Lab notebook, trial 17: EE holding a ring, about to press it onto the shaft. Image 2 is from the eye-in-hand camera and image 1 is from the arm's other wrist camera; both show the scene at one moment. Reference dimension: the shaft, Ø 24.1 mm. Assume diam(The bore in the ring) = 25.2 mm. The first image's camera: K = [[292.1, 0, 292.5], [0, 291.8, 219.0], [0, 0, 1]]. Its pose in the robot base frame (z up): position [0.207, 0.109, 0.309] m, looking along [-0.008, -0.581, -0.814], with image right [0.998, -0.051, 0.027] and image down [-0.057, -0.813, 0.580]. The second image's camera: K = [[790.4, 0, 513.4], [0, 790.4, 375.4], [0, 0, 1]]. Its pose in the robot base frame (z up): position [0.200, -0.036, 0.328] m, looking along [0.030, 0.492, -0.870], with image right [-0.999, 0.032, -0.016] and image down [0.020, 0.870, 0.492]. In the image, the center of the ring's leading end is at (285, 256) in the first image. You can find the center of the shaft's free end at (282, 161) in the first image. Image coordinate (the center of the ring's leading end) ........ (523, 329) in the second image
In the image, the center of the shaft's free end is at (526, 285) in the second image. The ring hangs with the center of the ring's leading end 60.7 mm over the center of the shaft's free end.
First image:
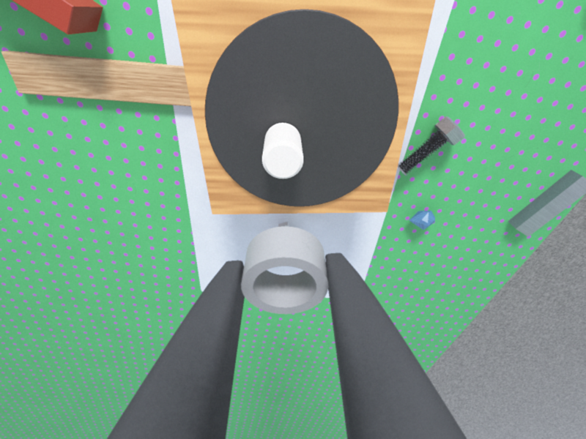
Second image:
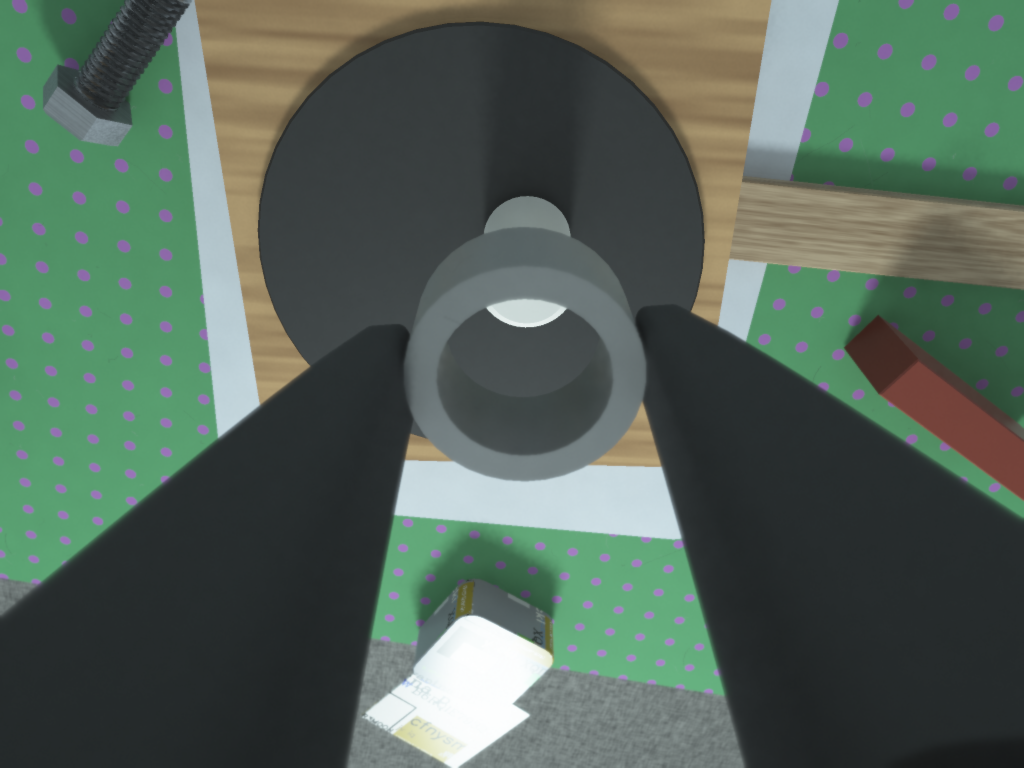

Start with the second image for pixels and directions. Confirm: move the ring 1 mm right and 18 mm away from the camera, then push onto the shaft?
No. Tilt the ring's tail end 2.1° away from the camera, pivoting on its leading end. Then make that move, and slide it straight on.
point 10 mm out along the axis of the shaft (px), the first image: (282, 169)
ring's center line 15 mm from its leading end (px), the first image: (285, 282)
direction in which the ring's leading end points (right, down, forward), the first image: [-0.01, -0.61, 0.79]
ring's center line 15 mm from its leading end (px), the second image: (524, 371)
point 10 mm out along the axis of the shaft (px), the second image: (526, 302)
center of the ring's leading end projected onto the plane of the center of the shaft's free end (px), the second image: (524, 213)
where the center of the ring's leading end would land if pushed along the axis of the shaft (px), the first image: (284, 188)
